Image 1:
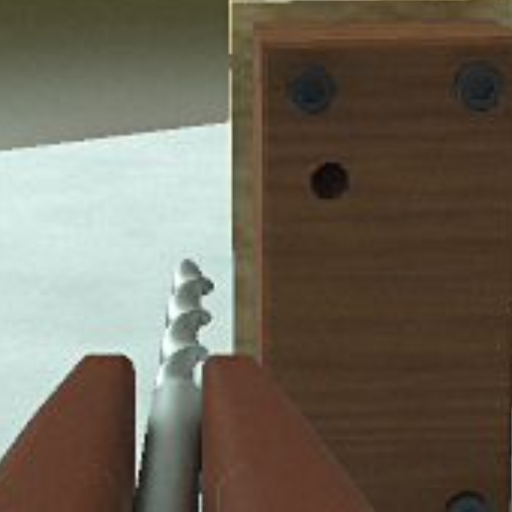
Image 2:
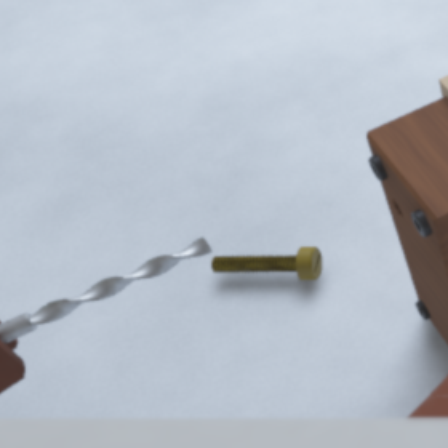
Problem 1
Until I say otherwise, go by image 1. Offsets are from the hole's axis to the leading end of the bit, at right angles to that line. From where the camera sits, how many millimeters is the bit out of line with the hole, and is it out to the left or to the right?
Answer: 16 mm, to the left
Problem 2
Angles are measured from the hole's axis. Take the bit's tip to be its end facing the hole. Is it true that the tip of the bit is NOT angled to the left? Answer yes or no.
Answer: yes
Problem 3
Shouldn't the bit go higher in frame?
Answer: Yes
